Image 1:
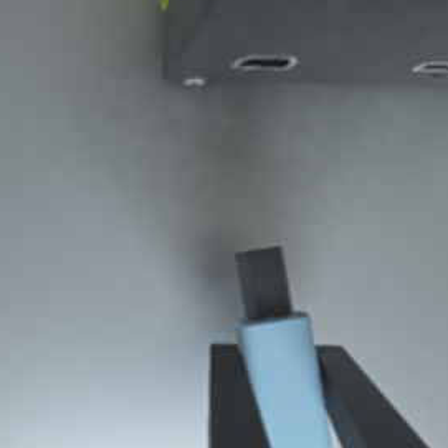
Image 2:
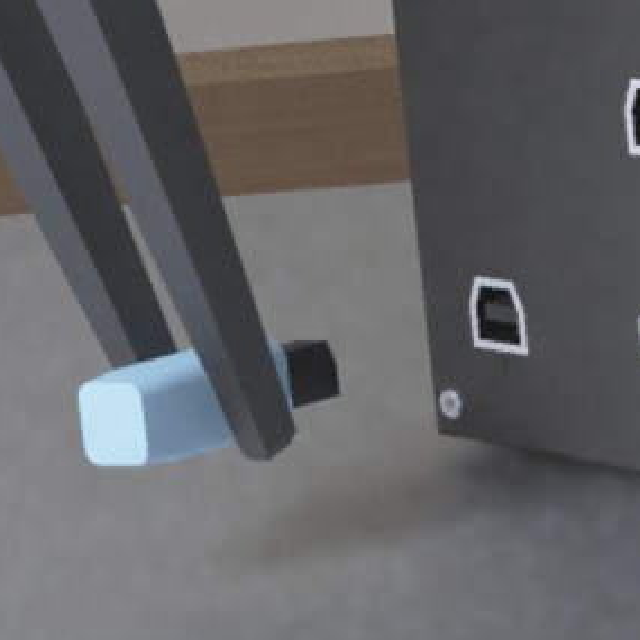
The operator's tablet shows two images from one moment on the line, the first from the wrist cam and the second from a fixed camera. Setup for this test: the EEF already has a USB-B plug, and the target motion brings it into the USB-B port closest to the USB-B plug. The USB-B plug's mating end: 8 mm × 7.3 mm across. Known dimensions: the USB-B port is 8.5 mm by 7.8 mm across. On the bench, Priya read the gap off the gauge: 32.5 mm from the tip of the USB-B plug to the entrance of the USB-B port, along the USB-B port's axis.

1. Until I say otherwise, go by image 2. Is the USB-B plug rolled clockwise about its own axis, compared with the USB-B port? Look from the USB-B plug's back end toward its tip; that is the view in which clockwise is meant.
No
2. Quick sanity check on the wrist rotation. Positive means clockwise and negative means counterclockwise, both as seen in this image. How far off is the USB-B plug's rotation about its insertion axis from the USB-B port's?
-5°
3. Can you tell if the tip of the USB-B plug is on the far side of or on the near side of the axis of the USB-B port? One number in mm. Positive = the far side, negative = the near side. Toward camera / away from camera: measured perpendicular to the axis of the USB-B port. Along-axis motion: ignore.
1
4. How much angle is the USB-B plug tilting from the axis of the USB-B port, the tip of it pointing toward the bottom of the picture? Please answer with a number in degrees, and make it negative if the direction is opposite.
1
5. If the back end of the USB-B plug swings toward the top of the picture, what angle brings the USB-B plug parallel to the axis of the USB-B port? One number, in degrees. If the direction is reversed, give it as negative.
-1
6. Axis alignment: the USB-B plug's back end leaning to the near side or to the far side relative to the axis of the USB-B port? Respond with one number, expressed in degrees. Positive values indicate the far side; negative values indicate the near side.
-11
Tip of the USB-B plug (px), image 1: (259, 249)
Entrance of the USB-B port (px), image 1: (265, 62)
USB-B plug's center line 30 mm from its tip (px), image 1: (287, 418)
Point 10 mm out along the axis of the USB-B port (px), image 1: (264, 120)
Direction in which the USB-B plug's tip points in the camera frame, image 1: [-0.16, -0.99, 0.02]
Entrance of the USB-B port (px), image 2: (497, 314)
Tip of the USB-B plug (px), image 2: (315, 367)
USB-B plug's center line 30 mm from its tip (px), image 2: (165, 409)
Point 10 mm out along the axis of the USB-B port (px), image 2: (443, 331)
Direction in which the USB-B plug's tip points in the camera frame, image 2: [0.70, -0.13, 0.70]
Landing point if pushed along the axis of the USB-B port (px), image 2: (494, 313)
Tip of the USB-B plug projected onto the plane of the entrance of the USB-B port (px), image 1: (262, 62)
